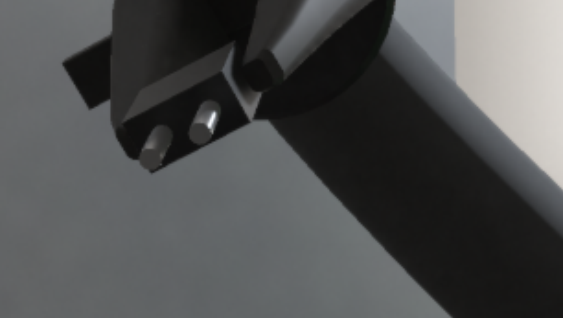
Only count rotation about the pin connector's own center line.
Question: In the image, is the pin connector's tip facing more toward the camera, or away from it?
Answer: Toward
